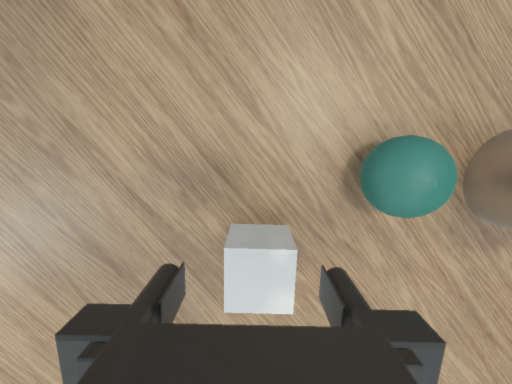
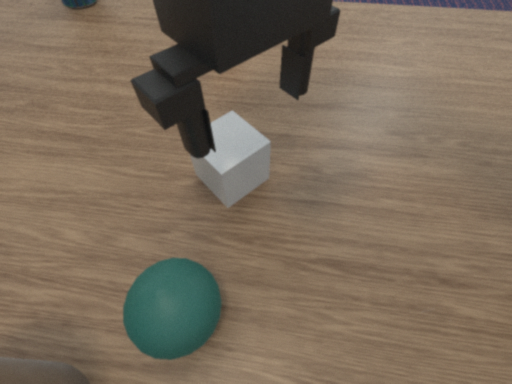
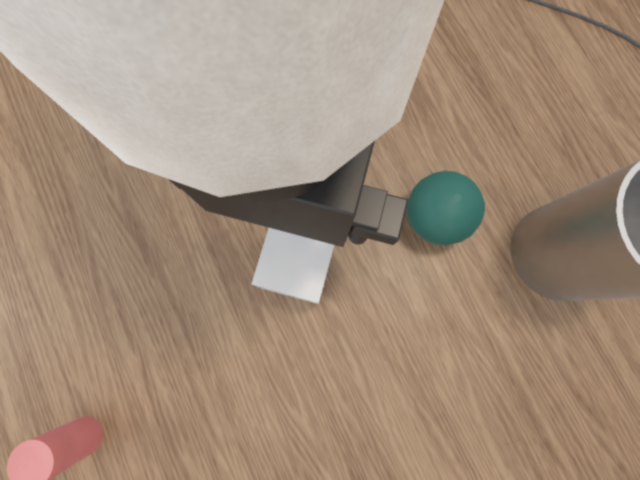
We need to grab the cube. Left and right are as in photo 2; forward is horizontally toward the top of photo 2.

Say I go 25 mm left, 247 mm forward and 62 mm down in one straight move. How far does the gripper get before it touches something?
About 232 mm
